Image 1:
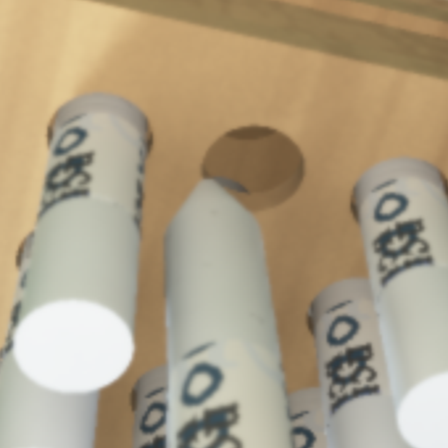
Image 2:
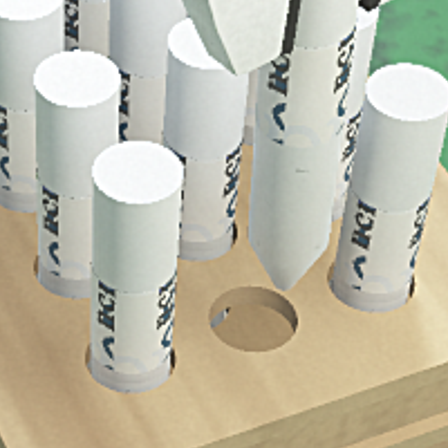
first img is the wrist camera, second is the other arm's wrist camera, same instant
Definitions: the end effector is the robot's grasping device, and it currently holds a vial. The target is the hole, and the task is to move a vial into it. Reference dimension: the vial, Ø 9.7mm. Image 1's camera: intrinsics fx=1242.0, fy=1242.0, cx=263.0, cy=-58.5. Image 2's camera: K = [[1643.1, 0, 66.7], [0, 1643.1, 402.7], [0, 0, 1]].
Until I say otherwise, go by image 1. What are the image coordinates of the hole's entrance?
[253, 169]
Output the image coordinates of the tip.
[207, 188]
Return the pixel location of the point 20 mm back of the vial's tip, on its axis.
[220, 320]
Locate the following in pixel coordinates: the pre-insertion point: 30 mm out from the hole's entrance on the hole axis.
[267, 375]
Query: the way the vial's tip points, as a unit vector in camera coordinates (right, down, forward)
[-0.10, -0.41, 0.90]
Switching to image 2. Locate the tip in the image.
[283, 283]
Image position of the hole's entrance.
[253, 318]
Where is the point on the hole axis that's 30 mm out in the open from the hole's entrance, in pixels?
[276, 135]
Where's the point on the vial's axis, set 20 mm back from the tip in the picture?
[294, 167]
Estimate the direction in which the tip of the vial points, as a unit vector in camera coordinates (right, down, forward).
[0.04, 0.60, 0.80]
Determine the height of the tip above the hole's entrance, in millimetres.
3.0
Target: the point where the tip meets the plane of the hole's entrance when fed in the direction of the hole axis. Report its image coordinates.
[281, 299]
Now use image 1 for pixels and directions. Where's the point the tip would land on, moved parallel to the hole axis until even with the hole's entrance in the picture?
[207, 171]
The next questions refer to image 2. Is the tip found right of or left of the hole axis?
Right
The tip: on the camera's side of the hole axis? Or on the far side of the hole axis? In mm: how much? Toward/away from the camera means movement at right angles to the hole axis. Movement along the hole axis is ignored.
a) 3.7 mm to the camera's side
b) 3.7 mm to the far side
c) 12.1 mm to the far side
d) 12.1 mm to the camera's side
b
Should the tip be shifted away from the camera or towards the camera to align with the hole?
Towards
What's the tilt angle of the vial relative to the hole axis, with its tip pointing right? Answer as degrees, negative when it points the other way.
+1.8
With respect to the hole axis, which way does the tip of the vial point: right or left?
Right
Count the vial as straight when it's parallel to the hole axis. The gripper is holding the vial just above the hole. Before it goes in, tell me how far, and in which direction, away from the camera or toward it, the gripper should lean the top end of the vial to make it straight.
2.2 degrees, away from the camera
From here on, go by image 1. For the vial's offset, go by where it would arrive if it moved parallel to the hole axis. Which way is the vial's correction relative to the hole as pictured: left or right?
Right
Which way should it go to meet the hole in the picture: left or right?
Right
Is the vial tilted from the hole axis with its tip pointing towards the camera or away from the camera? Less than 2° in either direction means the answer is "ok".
ok
